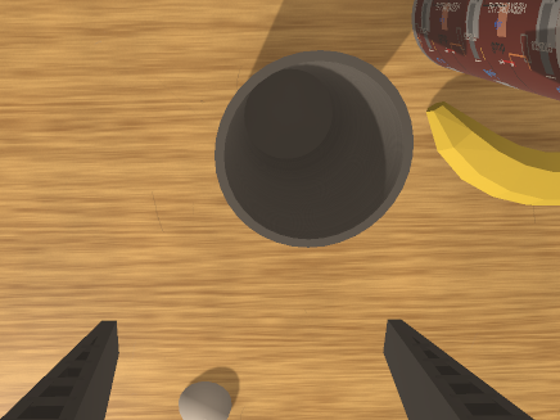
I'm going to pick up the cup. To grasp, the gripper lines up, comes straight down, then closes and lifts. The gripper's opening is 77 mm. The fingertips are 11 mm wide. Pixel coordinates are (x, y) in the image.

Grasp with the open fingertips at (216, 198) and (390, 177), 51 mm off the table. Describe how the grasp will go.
It's held firmly, and lifts cleanly.
